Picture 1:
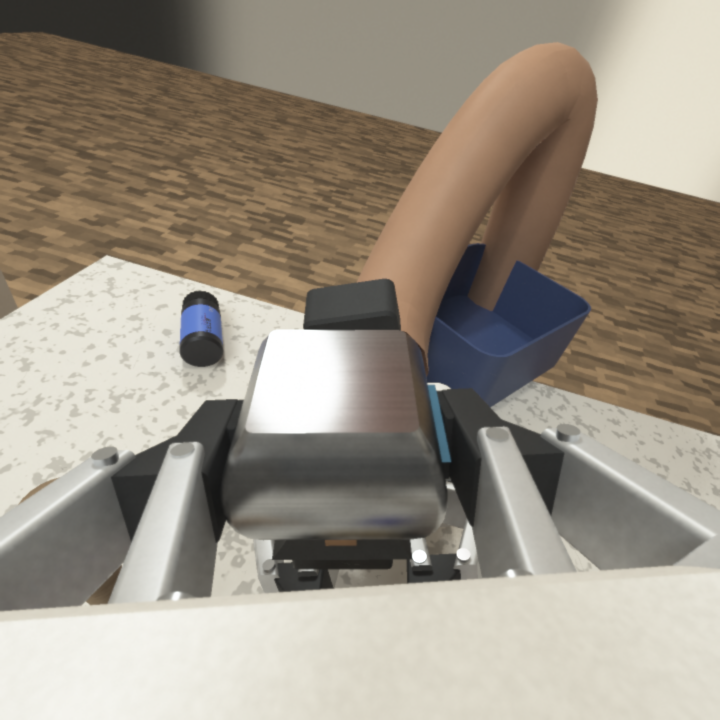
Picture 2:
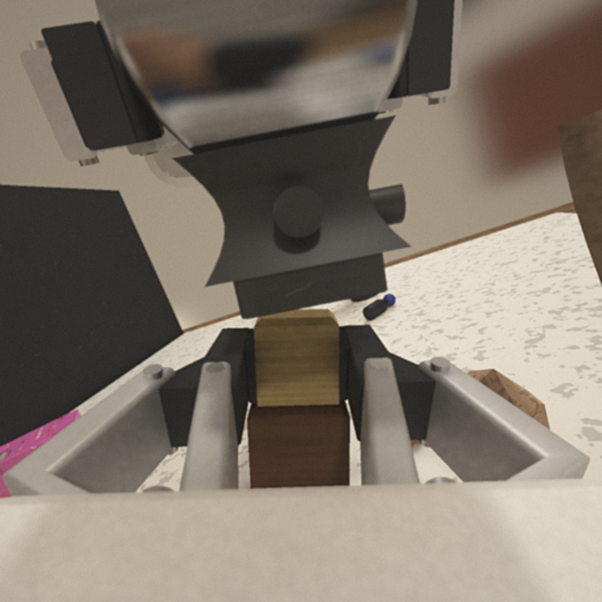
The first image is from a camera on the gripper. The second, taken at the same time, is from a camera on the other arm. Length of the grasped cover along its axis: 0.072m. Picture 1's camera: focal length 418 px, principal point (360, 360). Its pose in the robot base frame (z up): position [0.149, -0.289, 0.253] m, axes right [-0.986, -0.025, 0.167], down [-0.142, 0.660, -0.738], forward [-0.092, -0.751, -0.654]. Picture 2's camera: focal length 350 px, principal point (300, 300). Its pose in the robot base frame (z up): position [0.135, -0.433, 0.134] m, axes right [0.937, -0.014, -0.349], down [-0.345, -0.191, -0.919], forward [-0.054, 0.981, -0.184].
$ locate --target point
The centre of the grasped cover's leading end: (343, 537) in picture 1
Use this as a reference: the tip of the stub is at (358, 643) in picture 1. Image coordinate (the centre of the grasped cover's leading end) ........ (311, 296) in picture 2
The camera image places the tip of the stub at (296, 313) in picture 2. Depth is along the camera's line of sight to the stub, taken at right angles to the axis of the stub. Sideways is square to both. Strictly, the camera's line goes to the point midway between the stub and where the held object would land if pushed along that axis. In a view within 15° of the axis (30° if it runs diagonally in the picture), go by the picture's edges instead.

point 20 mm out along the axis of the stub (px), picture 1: (345, 620)
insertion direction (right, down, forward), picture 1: [0.17, 0.75, 0.64]
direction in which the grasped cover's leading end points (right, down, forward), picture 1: [0.00, 0.77, 0.64]
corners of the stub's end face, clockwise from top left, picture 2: (264, 310), (328, 308), (331, 316), (260, 318)
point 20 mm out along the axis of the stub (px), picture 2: (294, 249)
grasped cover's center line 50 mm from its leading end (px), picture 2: (266, 57)
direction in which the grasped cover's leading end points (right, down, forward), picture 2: [0.19, 0.96, 0.21]
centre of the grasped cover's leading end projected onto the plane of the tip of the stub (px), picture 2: (312, 339)
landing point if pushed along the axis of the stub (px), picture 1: (349, 551)
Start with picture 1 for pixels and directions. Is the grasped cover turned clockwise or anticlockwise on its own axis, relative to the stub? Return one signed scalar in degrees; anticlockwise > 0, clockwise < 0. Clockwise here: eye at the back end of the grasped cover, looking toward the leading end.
+1.6
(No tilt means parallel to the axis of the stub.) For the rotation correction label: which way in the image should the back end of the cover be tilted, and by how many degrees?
Left, 8.9°
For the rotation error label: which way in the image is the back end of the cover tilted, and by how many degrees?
Right, 8.9°
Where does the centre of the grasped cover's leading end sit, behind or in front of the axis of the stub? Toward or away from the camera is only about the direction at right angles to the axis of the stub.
behind
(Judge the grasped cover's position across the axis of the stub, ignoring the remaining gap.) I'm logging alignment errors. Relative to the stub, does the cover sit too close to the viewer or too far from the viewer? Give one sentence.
It sits too far from the viewer.
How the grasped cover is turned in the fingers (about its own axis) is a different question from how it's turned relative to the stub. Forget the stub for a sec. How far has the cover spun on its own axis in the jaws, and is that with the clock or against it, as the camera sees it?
3.4 degrees with the clock
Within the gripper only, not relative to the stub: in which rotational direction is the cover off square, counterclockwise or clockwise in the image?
Clockwise
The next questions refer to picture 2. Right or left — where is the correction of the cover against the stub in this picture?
Left
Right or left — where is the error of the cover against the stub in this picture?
Right
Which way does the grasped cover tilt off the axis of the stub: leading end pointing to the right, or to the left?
right
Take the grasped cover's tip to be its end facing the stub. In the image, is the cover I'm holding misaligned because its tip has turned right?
Yes
